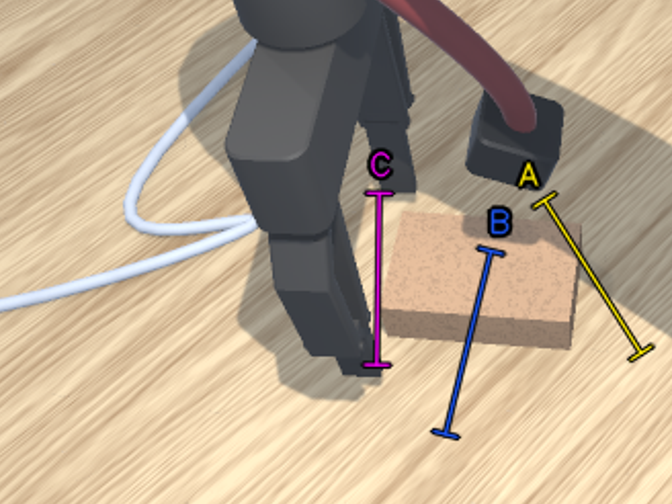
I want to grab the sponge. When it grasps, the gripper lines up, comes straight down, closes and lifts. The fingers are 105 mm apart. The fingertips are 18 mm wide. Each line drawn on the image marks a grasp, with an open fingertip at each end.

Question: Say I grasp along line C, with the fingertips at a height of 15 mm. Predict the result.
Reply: A finger catches its edge, and pushes it aside.
